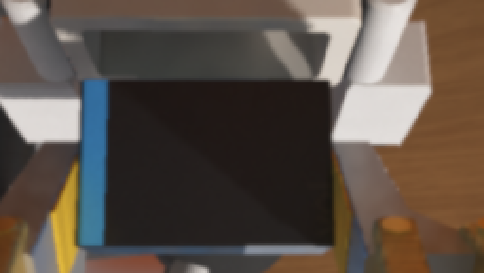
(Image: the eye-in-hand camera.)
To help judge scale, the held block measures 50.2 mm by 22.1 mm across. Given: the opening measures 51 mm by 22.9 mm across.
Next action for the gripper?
Tilt the held block's rear end 6° closer to the camera, pivoting on its leading end. Then push it straight in.
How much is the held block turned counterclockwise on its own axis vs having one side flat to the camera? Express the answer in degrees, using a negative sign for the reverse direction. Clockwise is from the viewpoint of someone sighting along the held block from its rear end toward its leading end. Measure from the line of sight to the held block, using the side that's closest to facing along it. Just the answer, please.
2
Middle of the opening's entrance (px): (207, 56)
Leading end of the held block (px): (207, 94)
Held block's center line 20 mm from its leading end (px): (206, 187)
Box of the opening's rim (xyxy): [78, 30, 333, 78]
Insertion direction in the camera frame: [0.01, -0.97, 0.24]
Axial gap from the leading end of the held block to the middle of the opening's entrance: 8.9 mm
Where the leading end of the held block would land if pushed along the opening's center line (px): (208, 55)
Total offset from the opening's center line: 0.2 mm
